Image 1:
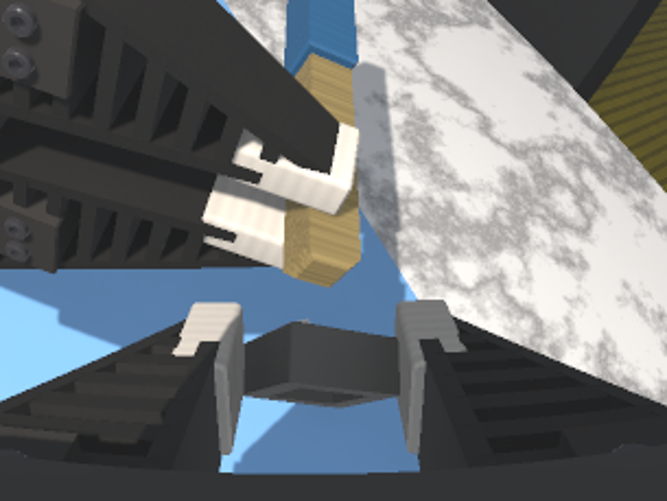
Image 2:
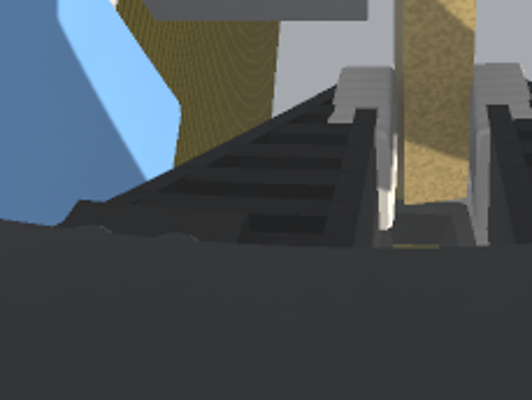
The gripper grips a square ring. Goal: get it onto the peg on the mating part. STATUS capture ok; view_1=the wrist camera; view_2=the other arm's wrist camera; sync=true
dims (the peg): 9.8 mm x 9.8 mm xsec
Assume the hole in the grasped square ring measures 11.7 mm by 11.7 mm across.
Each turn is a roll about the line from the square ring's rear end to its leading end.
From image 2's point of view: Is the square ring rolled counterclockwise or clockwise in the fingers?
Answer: counterclockwise
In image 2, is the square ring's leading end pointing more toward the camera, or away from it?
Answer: toward
